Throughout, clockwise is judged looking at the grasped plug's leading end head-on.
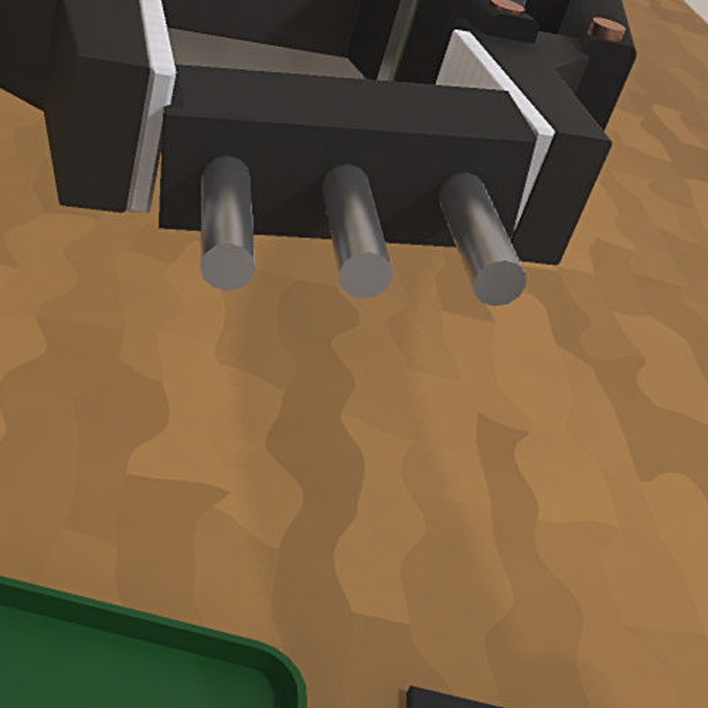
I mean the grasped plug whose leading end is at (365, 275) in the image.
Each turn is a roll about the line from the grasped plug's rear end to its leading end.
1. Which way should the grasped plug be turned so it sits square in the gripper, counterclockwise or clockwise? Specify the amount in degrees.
Clockwise, 7°
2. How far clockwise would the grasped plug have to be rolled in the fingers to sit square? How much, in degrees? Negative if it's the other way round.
7
